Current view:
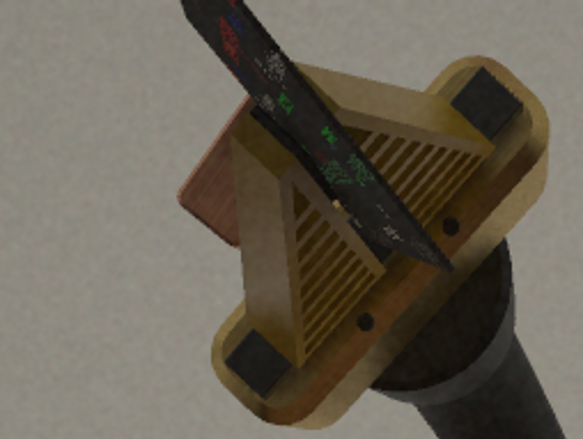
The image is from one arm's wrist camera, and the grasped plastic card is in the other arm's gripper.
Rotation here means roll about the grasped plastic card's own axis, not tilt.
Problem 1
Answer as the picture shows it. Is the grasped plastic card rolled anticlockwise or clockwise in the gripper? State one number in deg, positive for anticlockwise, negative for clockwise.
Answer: -6
